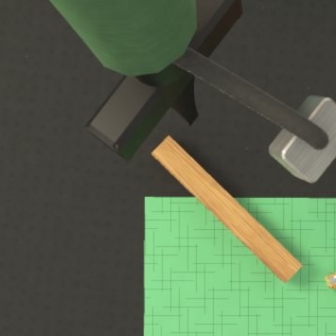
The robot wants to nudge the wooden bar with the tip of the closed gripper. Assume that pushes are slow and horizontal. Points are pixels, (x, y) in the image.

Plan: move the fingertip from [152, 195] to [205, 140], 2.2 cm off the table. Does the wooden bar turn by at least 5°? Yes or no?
Yes
